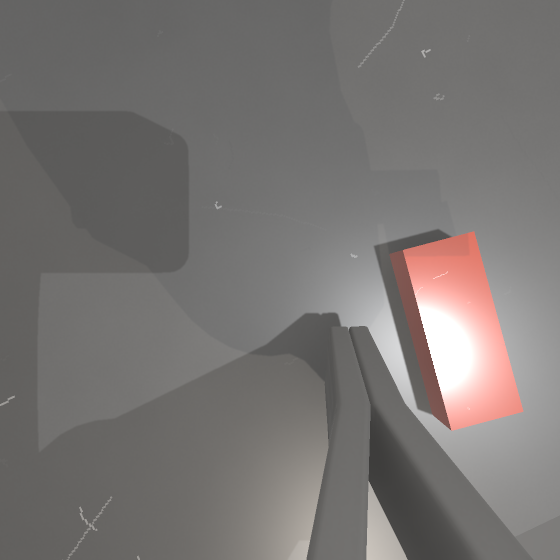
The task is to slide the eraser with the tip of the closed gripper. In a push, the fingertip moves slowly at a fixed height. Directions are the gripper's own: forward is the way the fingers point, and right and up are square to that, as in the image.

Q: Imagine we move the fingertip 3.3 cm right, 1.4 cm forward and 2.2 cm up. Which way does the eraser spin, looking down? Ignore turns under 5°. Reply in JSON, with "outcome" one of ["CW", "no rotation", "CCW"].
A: {"outcome": "CW"}
